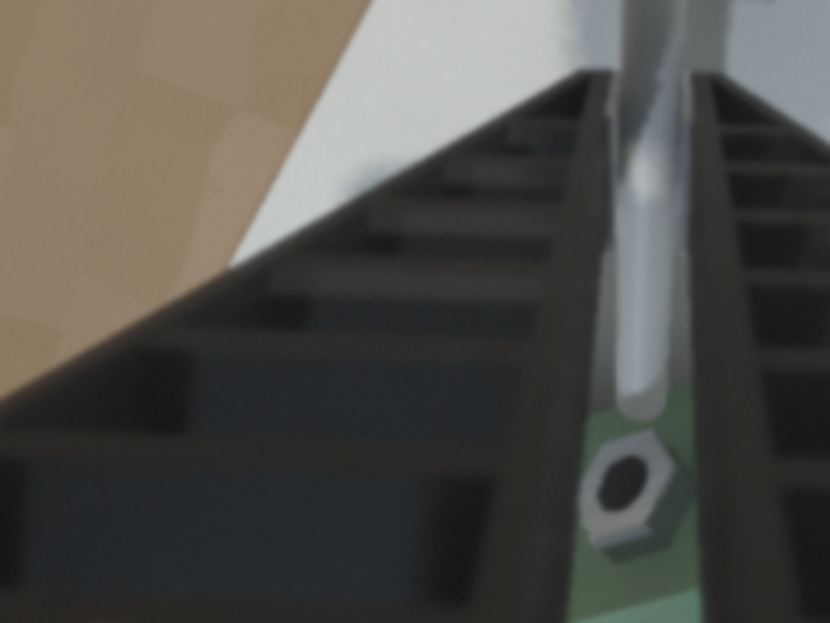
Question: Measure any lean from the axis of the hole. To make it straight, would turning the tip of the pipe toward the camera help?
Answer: Yes
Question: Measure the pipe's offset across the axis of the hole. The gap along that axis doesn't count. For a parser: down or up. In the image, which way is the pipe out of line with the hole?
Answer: up
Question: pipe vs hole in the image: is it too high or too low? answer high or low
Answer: high
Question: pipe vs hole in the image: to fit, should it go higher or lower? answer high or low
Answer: low
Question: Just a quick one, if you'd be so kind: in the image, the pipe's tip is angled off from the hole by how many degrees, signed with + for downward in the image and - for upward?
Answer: +24°
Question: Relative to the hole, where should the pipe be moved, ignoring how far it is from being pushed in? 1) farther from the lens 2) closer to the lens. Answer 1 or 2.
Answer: 2
